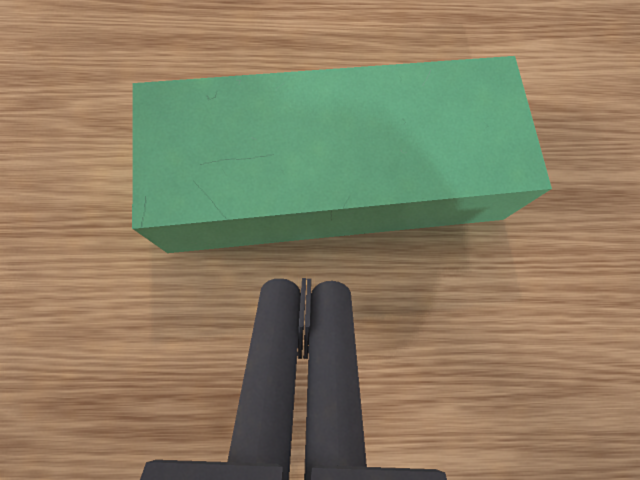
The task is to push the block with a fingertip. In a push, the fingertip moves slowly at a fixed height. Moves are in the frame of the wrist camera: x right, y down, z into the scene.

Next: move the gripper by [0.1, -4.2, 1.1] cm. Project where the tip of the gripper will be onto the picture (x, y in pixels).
[309, 152]

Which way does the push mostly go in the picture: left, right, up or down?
up

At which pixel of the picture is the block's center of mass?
[335, 157]

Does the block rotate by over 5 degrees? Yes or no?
Yes

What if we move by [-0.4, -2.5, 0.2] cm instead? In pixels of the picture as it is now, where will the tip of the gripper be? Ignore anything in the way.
[291, 205]

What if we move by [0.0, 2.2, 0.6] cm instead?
[306, 367]
